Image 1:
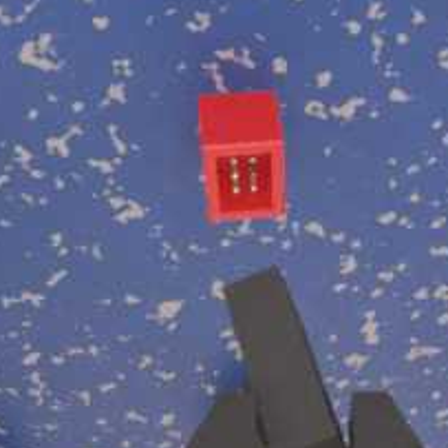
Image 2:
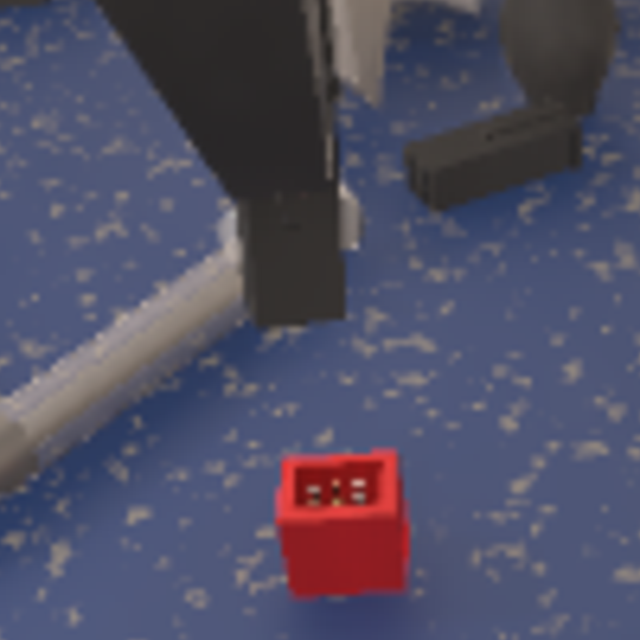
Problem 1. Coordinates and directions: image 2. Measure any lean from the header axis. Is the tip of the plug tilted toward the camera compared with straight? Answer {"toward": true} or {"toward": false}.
{"toward": true}
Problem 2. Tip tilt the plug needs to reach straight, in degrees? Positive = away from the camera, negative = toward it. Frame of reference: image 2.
+8°
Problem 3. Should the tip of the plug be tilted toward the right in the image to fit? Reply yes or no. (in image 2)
yes
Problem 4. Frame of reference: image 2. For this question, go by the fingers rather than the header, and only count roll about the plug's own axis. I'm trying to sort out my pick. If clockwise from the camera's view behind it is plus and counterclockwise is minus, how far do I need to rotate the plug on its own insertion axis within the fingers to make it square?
16°
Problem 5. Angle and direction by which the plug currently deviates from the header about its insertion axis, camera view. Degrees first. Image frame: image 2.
17° counterclockwise
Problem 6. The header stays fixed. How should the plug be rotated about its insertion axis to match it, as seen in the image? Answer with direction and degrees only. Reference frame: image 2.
clockwise 17 degrees
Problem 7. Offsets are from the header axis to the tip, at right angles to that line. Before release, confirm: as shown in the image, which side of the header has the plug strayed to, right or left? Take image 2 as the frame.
Left
